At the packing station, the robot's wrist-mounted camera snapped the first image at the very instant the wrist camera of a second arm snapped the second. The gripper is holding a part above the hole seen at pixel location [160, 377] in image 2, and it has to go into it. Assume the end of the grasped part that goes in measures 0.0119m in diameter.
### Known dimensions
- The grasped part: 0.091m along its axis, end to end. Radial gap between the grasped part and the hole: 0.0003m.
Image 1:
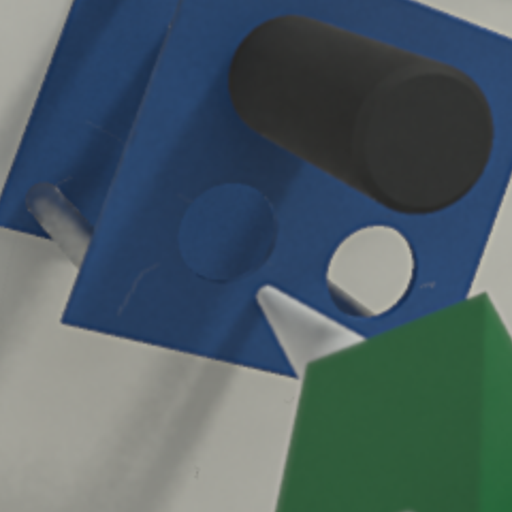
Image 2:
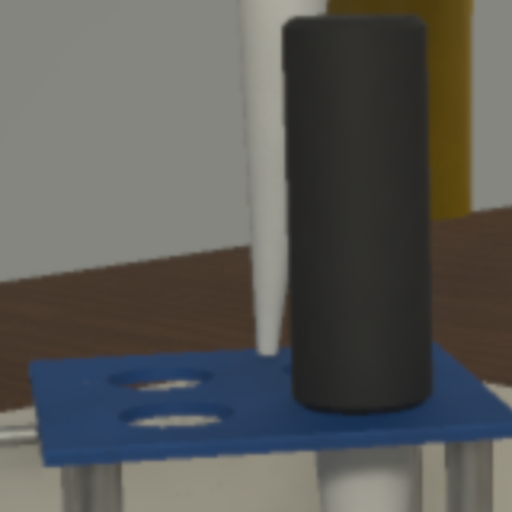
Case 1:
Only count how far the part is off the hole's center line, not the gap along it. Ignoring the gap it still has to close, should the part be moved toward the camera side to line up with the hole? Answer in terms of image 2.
Yes
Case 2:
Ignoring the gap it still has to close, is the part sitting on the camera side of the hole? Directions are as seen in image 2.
No
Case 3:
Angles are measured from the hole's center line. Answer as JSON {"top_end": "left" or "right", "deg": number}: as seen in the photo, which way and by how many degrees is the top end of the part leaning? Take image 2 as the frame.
{"top_end": "right", "deg": 4.2}
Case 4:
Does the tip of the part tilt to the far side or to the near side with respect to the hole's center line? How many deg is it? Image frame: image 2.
0.6° to the near side
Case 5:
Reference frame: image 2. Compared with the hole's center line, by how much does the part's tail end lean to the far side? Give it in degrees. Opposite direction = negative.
0.6
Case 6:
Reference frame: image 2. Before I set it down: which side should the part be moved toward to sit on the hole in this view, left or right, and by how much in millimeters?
Left, 12.6 millimeters
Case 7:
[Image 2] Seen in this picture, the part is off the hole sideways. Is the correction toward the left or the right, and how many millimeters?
Toward the left, 12.6 mm
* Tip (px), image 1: (266, 295)
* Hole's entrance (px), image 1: (373, 273)
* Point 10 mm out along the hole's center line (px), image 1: (404, 295)
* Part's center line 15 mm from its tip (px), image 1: (300, 330)
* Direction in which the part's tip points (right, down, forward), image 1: [-0.41, -0.12, 0.90]
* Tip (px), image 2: (267, 353)
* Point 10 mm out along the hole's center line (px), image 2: (156, 292)
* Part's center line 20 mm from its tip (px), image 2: (274, 185)
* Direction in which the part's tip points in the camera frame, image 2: [-0.05, 0.98, 0.18]
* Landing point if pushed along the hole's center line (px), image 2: (267, 362)
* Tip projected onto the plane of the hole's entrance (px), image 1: (263, 293)
